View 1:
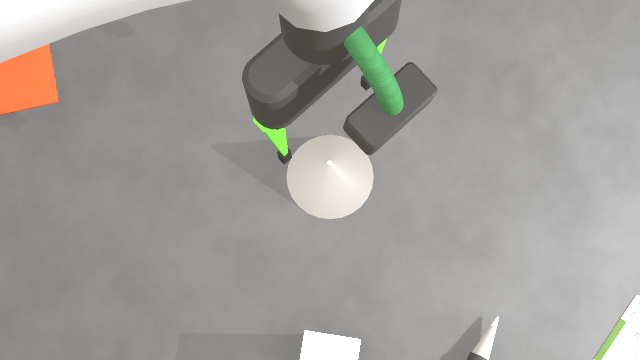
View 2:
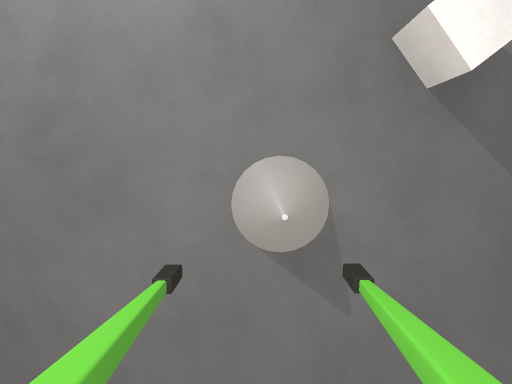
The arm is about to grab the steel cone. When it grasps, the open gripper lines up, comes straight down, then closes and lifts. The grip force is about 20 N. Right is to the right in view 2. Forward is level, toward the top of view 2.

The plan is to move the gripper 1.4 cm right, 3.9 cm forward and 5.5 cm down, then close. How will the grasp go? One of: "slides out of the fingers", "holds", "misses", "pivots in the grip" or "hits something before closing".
misses
